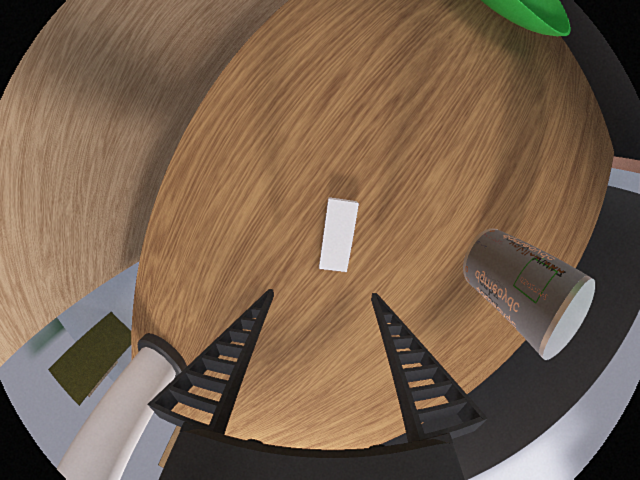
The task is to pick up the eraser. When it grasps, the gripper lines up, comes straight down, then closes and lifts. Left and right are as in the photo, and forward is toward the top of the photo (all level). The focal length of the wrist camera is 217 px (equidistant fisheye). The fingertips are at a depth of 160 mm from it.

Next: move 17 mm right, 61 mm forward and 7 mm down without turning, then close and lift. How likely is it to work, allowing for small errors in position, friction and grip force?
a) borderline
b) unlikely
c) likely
b
